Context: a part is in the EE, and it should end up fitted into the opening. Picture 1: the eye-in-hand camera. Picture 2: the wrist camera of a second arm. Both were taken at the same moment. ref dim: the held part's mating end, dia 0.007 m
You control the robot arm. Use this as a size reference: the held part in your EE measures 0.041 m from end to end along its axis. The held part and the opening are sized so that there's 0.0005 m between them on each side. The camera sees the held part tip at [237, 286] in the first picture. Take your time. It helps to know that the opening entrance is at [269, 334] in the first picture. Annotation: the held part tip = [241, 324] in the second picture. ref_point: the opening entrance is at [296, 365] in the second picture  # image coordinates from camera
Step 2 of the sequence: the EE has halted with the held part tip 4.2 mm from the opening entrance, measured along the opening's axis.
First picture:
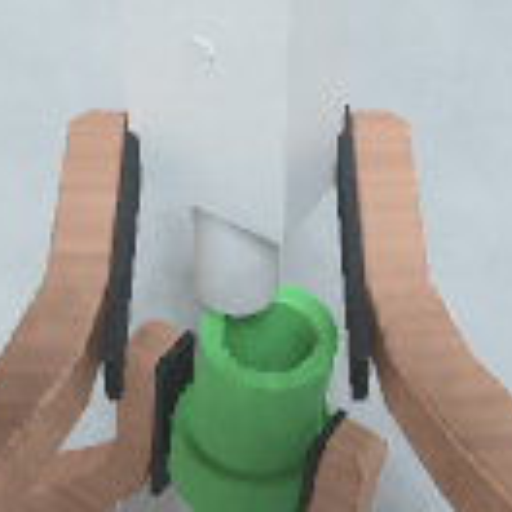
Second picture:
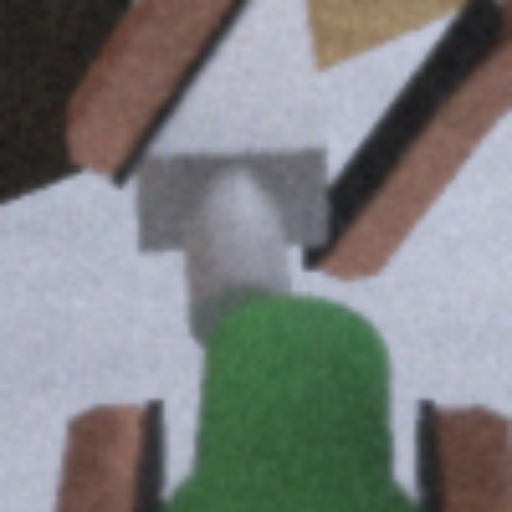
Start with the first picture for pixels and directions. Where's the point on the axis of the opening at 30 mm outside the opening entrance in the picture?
[310, 91]
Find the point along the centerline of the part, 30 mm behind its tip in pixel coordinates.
[234, 15]
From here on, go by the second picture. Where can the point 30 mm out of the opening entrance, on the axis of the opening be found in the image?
[305, 109]
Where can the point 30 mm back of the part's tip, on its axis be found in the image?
[222, 77]
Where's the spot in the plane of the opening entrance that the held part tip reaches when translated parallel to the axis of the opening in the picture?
[238, 365]
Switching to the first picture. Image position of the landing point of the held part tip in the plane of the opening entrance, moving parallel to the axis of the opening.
[233, 314]
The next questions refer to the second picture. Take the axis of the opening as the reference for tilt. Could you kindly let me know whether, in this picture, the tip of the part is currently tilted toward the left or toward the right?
The tip is tilted toward the right.
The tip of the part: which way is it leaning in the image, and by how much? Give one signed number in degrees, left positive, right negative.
-6°
